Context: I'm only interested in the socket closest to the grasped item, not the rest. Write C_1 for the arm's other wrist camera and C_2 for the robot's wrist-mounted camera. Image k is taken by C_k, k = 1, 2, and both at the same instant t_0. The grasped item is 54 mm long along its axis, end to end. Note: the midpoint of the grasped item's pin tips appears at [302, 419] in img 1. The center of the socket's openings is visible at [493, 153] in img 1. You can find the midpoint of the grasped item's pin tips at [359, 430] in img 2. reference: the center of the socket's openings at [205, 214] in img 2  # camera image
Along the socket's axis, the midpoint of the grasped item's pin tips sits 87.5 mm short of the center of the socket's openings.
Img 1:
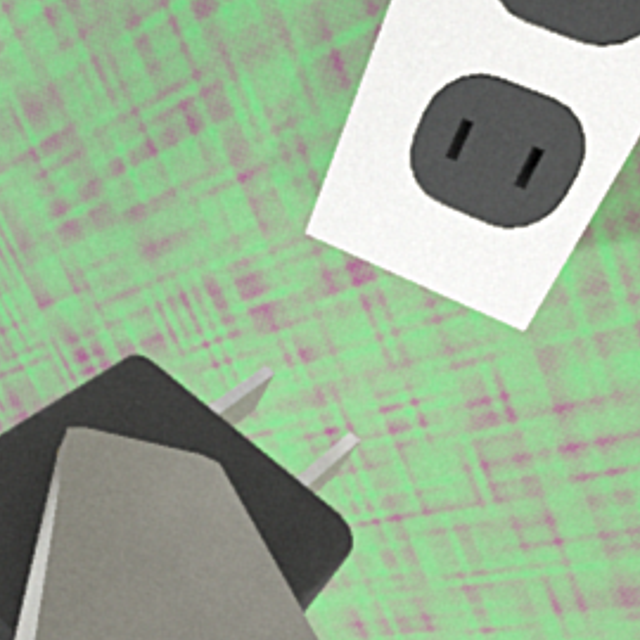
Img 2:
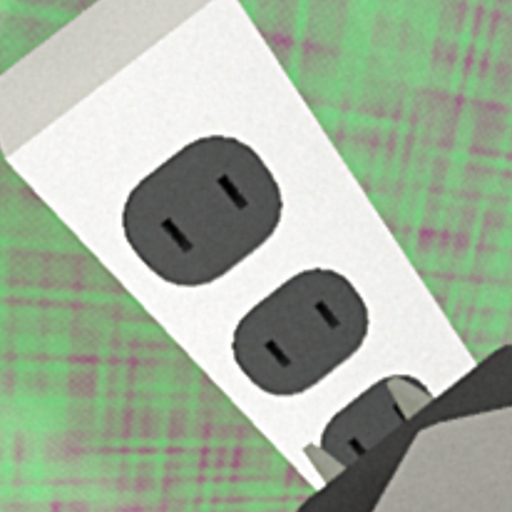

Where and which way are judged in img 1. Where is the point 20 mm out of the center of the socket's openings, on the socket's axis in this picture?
[463, 190]
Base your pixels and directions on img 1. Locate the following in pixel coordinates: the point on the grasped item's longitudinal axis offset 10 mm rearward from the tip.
[255, 456]
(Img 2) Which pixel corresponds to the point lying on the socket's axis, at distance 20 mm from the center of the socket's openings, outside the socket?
[236, 254]
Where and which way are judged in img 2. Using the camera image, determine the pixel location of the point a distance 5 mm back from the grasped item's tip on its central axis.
[380, 444]
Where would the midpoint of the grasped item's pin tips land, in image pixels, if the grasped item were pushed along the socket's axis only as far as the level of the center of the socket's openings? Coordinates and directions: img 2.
[179, 193]
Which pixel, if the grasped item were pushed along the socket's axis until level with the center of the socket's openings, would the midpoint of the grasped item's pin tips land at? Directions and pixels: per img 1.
[484, 187]
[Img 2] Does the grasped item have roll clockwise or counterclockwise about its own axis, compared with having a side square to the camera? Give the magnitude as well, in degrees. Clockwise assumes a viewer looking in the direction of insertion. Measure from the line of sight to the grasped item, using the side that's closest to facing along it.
19.6° clockwise
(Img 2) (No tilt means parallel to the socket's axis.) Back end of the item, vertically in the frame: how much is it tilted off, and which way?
7.3°, up
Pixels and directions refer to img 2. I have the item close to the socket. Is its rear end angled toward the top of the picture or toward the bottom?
Top
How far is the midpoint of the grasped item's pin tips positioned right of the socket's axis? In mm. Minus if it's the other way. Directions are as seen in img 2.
-3.7
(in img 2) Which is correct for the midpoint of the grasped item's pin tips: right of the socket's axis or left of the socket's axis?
left
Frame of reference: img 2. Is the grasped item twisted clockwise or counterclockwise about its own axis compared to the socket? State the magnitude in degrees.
7.2° clockwise
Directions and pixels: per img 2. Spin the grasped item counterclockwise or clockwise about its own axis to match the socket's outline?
counterclockwise
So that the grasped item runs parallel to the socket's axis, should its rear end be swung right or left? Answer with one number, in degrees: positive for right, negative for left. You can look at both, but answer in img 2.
-7.3
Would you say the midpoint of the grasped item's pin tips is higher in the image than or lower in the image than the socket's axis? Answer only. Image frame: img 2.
higher
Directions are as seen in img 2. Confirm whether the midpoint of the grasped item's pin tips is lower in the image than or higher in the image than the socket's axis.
higher
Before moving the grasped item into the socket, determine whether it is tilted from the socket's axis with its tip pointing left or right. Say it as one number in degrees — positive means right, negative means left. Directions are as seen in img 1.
10.3
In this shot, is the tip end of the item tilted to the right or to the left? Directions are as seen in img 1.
It's tilted to the right.
